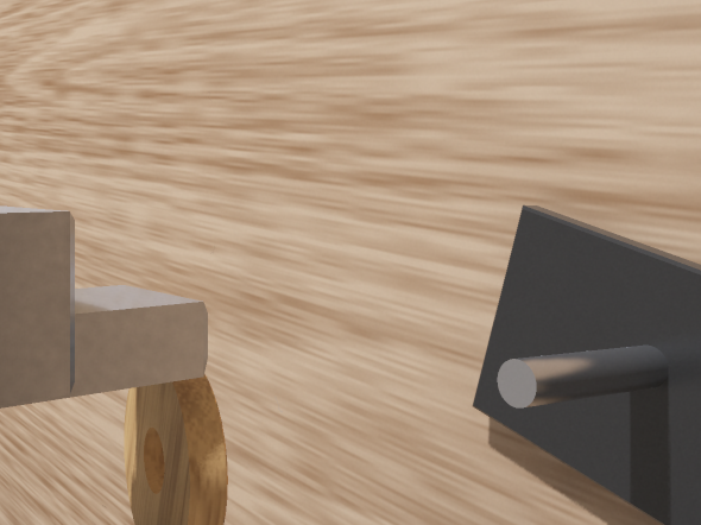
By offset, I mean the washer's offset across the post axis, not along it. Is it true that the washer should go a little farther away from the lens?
No

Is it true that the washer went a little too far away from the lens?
Yes

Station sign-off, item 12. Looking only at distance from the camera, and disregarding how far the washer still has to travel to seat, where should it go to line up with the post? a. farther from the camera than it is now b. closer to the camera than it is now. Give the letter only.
b

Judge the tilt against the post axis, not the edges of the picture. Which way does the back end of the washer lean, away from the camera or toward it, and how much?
Away from the camera, 10 degrees.

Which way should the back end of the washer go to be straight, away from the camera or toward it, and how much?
Toward the camera, 10 degrees.

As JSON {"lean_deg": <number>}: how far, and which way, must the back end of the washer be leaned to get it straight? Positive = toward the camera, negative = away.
{"lean_deg": 10}

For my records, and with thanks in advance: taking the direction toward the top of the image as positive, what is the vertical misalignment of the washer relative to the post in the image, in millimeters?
-3.5 mm

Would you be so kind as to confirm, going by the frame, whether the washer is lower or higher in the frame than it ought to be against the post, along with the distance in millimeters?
Lower, 3.5 mm
